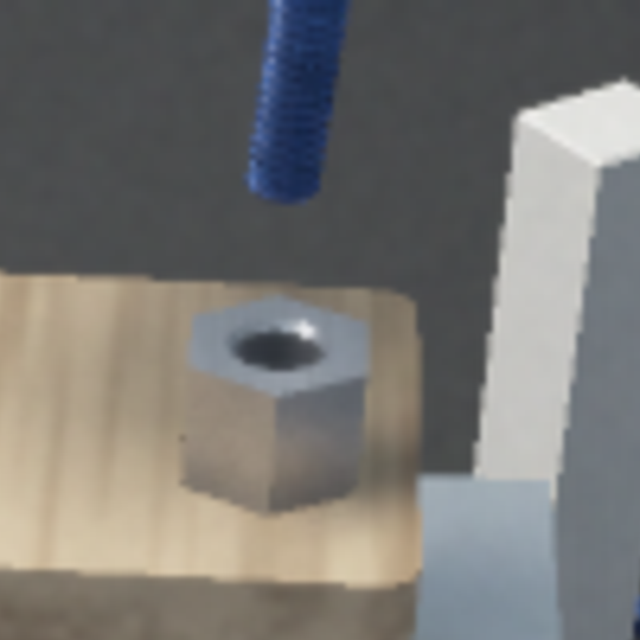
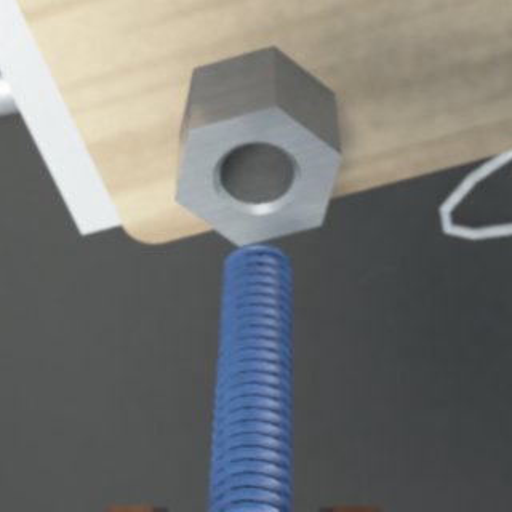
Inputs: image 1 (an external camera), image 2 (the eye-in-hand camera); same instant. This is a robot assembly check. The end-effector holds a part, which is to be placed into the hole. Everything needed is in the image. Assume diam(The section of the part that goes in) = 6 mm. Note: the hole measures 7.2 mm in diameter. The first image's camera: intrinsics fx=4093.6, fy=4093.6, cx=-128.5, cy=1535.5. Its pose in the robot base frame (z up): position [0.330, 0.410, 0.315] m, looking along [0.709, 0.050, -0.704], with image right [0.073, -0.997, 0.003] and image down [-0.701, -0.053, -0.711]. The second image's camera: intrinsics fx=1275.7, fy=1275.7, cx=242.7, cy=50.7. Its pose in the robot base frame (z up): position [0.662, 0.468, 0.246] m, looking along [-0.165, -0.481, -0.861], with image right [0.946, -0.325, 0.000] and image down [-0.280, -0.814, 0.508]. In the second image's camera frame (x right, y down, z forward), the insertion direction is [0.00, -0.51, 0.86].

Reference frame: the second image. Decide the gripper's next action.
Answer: Swing the part's rear end 2 degrees to the right and 5 degrees toward the viewer, pivoting on its leading end. Shift the part 0.7 mm away from the viewer. Then guide it straight in.
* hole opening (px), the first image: [278, 345]
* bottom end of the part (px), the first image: [282, 186]
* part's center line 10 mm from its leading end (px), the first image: [301, 69]
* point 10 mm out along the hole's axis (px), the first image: [287, 231]
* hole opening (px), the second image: [257, 178]
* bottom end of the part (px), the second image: [258, 267]
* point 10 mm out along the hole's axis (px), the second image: [258, 245]
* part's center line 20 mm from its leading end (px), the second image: [251, 464]
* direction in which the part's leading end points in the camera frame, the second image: [0.03, -0.58, 0.81]
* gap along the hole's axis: 13.7 mm
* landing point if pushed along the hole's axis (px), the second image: [257, 172]
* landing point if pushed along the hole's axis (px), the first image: [270, 343]
